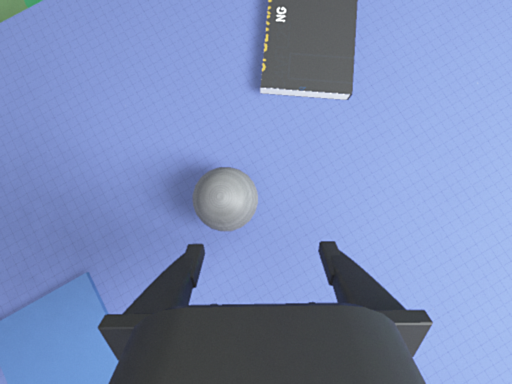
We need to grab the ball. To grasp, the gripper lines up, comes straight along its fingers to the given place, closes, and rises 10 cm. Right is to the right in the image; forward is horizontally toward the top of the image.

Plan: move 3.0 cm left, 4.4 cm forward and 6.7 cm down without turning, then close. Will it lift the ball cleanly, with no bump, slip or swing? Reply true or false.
true
